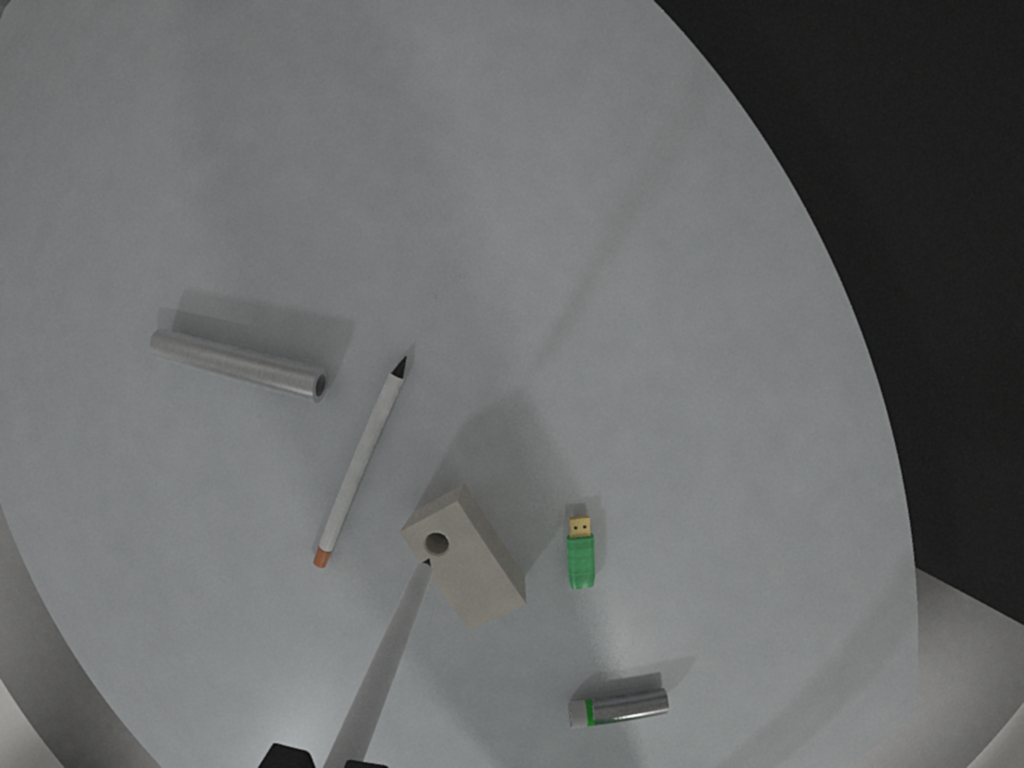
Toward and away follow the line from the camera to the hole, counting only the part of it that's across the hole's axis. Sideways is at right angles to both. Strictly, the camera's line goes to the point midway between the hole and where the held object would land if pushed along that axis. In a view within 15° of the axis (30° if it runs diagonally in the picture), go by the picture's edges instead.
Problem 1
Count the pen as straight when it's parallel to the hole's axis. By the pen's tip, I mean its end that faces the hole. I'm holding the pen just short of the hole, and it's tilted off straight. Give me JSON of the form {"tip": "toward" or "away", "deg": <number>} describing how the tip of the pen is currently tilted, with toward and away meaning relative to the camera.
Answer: {"tip": "toward", "deg": 3}

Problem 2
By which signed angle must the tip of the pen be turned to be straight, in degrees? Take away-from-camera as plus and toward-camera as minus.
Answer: +3°

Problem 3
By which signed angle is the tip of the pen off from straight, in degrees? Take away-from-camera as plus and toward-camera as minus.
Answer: -3°
